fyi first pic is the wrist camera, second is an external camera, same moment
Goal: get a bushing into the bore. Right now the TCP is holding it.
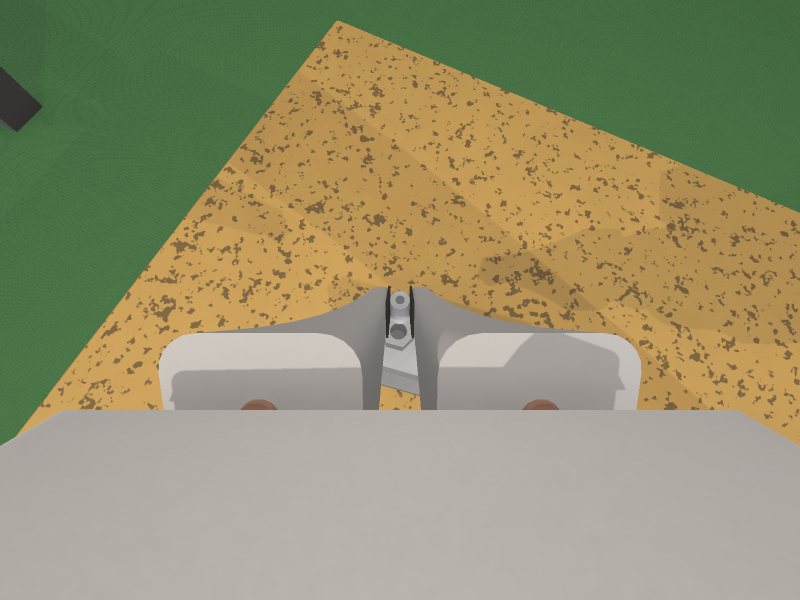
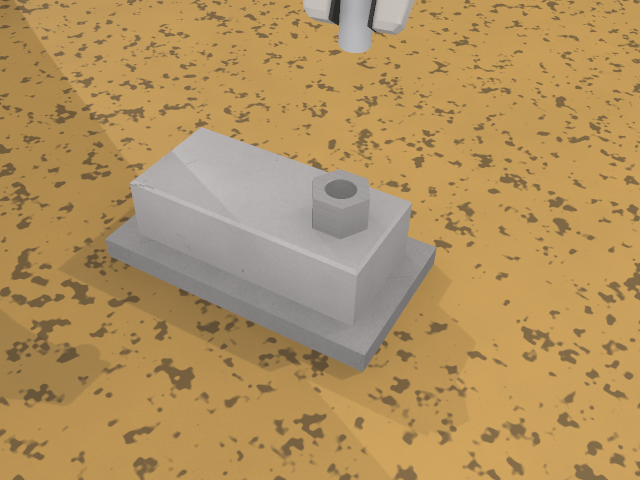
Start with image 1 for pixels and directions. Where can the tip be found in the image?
(400, 315)

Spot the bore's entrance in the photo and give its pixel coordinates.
(398, 331)

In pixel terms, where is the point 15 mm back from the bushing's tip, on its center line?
(400, 300)

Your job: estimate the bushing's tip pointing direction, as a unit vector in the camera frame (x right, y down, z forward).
[0.00, 0.43, 0.90]

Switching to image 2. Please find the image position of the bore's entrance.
(340, 188)

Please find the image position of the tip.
(354, 43)

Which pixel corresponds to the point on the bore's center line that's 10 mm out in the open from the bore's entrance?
(342, 159)

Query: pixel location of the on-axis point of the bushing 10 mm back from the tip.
(357, 6)

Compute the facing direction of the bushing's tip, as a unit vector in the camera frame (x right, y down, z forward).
[-0.04, 0.64, 0.76]

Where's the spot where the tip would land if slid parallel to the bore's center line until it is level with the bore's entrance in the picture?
(346, 182)

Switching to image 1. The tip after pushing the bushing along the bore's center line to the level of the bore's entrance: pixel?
(396, 336)

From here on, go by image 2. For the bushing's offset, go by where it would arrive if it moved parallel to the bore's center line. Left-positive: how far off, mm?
-2 mm

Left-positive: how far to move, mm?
2 mm

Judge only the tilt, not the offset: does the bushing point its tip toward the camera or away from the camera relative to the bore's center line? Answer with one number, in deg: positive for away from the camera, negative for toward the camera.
8

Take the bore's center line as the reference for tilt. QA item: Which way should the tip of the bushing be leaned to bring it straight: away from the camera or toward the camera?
The tip should be leaned 8° toward the camera.
